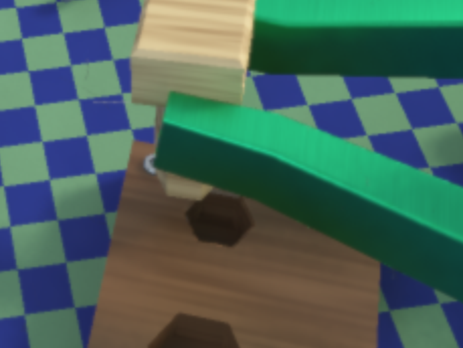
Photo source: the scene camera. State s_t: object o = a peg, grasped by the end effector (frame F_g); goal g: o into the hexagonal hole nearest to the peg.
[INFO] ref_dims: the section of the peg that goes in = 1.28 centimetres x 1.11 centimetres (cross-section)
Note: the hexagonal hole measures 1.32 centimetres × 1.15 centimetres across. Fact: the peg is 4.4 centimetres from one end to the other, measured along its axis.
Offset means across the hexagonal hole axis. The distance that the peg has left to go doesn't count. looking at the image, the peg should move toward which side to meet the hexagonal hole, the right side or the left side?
the right side
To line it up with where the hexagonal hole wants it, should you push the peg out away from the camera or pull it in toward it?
Pull in
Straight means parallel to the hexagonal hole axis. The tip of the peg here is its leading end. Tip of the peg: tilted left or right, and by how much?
Right by 5°
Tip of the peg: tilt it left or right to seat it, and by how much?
Left by 5°
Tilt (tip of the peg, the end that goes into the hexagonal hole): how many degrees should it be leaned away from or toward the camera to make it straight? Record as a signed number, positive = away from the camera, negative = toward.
3°
